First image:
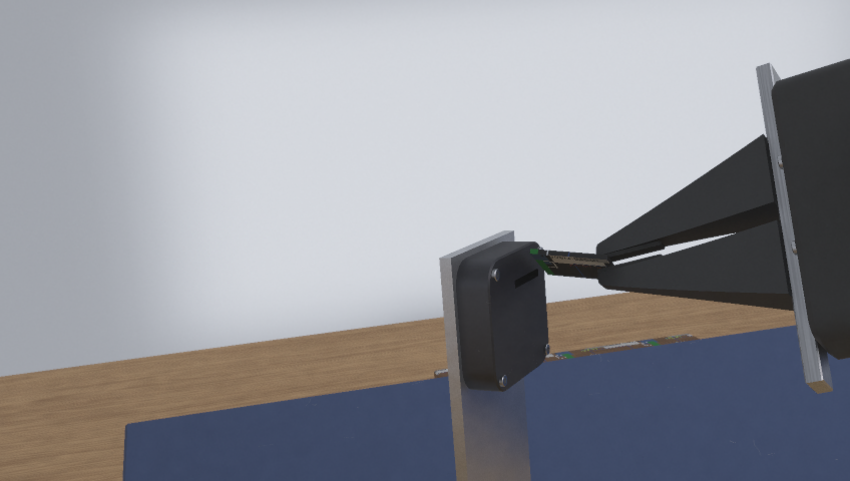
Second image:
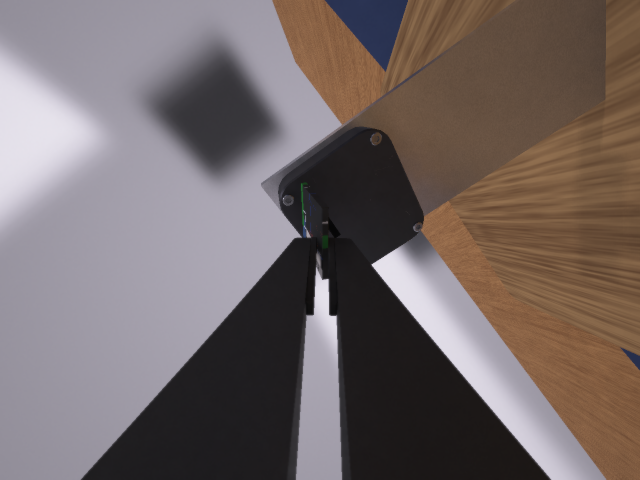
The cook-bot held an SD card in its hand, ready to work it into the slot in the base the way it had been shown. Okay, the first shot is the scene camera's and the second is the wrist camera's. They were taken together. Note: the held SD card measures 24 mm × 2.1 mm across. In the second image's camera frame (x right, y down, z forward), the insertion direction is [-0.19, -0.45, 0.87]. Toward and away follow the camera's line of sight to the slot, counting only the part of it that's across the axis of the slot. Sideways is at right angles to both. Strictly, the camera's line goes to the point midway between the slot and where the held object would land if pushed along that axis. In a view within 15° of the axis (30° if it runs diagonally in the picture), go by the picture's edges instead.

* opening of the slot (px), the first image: (526, 278)
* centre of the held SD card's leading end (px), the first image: (539, 262)
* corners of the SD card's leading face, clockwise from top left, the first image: (530, 248), (548, 270), (547, 274), (529, 253)
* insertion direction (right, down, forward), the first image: [-0.89, 0.00, 0.46]
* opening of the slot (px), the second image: (323, 215)
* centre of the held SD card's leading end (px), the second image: (304, 212)
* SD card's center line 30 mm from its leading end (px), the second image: (323, 243)
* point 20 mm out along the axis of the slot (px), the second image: (334, 236)
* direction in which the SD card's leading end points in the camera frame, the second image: [-0.25, -0.41, 0.88]
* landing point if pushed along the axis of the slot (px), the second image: (303, 209)
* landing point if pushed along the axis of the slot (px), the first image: (532, 262)

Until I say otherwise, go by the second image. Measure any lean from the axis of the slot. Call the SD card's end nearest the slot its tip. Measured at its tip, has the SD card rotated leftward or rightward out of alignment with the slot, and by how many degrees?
Leftward, 4°

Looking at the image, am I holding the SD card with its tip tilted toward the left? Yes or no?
Yes

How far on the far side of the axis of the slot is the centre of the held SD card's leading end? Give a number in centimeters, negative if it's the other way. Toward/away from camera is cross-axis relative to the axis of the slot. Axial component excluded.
-0.6

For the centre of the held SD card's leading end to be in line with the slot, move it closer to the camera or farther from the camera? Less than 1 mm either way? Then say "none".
farther

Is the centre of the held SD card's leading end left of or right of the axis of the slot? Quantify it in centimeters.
left, 0.6 cm

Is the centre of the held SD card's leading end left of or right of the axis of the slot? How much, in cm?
left, 0.6 cm

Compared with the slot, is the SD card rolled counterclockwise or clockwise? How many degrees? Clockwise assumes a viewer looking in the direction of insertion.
clockwise, 32°

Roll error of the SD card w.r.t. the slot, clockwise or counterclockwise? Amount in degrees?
clockwise, 32°
